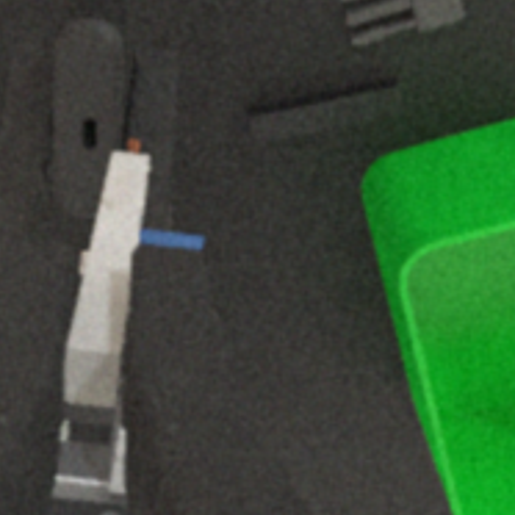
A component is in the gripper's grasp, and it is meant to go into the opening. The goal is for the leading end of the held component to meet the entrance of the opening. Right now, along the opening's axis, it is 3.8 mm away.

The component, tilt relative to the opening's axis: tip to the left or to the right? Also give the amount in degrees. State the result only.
3.5° right

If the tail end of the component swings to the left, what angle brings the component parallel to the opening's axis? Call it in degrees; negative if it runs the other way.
-3.5

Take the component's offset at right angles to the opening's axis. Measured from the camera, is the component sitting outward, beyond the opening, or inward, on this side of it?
Outward

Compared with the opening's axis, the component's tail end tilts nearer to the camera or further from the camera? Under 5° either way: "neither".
neither

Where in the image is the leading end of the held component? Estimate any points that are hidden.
[132, 152]

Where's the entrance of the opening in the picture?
[89, 134]

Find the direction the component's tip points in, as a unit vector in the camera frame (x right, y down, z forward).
[0.04, -0.43, 0.90]

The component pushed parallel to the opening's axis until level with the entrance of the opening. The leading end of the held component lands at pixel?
[133, 144]

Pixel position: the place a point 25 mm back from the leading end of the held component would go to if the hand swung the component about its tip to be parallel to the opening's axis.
[131, 214]
